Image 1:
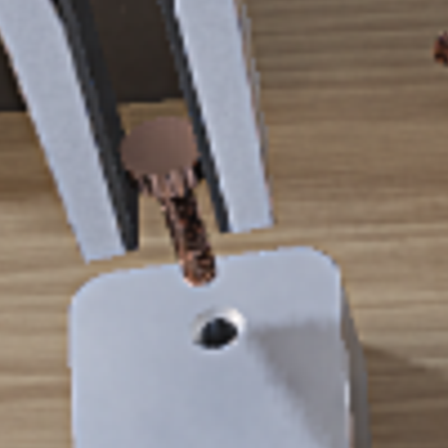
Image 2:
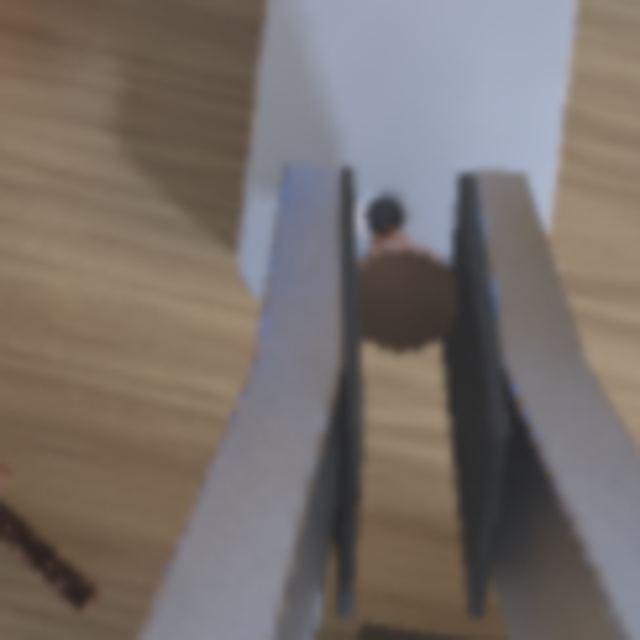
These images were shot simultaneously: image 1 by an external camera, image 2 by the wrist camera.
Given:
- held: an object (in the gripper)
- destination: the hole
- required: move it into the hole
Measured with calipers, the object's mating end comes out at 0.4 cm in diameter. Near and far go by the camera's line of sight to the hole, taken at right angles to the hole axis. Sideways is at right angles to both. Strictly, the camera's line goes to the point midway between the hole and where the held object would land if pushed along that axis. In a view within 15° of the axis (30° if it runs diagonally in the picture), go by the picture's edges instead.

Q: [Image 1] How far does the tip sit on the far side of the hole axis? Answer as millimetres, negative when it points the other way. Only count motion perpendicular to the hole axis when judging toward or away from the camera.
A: 1.6
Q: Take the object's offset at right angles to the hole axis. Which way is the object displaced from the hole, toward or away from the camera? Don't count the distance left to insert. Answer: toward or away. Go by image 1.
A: away
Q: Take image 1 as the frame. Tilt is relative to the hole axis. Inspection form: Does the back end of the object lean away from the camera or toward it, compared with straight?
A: The back end leans 4.6° away from the camera.
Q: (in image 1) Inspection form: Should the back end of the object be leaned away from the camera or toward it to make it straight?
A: The back end should be leaned 4.6° toward the camera.
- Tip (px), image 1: (201, 274)
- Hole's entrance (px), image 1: (216, 328)
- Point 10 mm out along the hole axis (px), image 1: (198, 270)
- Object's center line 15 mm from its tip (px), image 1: (171, 178)
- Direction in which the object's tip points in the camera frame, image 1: [0.05, 0.59, 0.80]
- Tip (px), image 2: (389, 246)
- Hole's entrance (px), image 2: (385, 218)
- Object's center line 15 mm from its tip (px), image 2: (399, 287)
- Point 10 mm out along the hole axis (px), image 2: (391, 233)
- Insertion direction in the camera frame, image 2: [-0.08, -0.04, 1.00]
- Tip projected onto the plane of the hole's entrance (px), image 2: (384, 234)
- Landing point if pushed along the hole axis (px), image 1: (215, 317)
